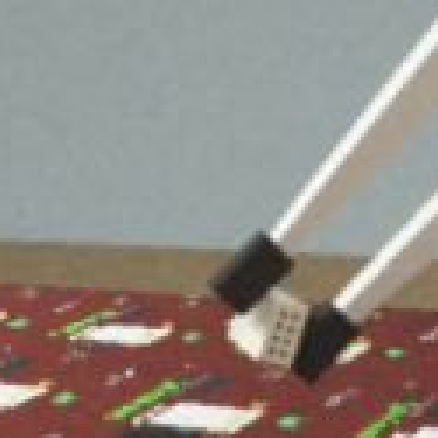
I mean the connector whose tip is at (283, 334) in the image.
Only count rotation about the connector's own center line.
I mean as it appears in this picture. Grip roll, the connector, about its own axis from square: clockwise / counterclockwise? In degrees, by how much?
counterclockwise, 28°
